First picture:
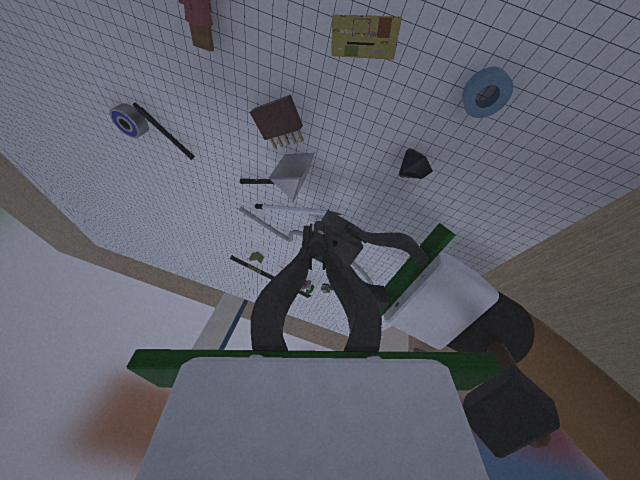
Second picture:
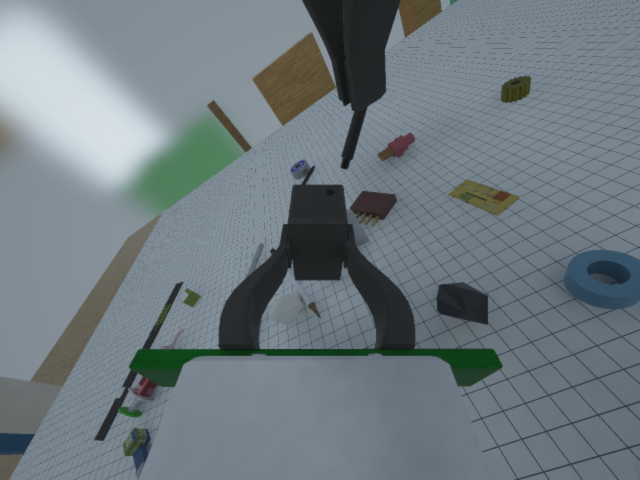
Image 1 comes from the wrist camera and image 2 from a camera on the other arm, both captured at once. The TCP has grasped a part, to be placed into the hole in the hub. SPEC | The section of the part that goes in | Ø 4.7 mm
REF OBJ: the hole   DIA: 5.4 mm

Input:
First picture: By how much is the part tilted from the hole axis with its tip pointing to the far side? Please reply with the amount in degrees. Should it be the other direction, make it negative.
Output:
13
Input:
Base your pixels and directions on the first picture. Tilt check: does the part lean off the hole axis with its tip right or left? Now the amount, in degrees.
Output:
1° left
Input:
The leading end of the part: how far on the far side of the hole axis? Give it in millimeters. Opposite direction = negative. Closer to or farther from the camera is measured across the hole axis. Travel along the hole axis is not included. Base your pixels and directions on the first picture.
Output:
-18
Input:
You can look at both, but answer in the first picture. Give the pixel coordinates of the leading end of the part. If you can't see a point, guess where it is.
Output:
[318, 224]
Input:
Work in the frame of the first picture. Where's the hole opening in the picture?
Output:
[334, 243]
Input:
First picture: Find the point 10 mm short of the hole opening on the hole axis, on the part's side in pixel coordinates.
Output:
[335, 249]
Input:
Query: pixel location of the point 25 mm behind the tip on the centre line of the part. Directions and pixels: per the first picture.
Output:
[318, 230]
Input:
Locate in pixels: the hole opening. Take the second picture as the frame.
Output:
[329, 192]
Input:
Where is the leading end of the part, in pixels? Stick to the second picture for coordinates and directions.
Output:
[344, 167]
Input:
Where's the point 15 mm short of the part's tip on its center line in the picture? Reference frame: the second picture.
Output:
[351, 141]
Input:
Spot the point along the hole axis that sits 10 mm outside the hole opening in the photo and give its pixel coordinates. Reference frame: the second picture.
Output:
[330, 175]
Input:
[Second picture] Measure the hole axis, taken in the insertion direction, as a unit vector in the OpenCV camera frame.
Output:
[-0.01, 0.67, 0.74]
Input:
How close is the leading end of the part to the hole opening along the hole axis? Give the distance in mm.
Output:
3 mm
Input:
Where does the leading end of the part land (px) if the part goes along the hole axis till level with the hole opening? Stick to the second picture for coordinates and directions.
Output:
[343, 172]
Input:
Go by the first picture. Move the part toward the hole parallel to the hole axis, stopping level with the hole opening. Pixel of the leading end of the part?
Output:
[318, 222]
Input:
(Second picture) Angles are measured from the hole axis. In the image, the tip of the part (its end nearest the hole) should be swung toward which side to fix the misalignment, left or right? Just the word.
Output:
right
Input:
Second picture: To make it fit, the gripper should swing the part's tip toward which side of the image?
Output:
Right
